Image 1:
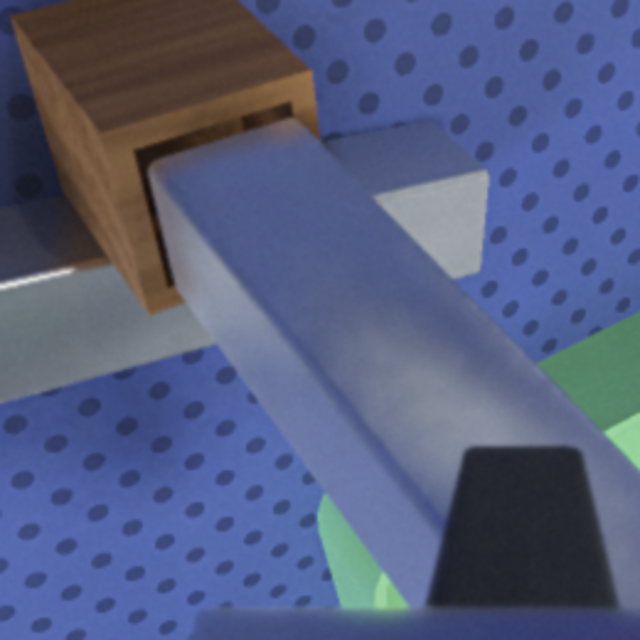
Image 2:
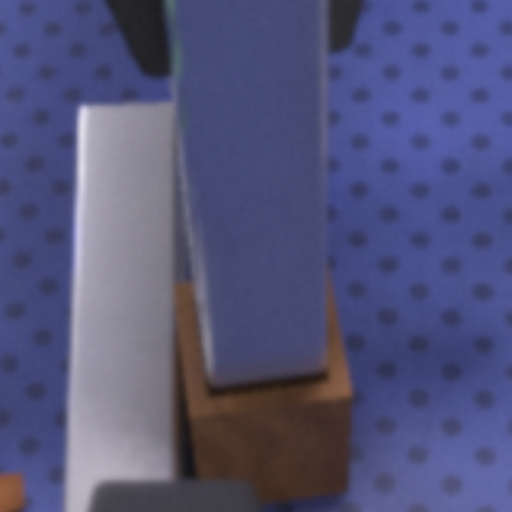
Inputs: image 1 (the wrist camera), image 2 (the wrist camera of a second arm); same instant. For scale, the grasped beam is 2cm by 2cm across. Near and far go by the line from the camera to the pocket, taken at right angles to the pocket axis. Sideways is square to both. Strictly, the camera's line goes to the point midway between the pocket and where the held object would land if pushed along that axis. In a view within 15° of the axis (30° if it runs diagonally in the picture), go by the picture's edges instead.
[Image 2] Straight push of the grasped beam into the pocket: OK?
Yes. It's lined up and straight, so guide it straight in.
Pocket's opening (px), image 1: [228, 196]
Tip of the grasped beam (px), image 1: [237, 207]
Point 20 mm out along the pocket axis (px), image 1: [296, 277]
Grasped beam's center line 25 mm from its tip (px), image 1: [326, 313]
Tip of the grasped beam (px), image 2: [259, 328]
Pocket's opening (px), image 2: [260, 338]
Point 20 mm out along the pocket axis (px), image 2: [256, 270]
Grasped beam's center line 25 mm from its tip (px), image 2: [254, 240]
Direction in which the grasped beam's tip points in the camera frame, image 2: [0.08, 0.45, 0.89]
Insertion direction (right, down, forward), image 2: [0.08, 0.45, 0.89]
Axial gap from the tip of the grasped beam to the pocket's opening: 3.0 mm
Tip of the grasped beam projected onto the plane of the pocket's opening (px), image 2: [260, 338]
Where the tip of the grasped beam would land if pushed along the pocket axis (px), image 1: [228, 196]
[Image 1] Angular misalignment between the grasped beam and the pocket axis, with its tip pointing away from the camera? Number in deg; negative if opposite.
0
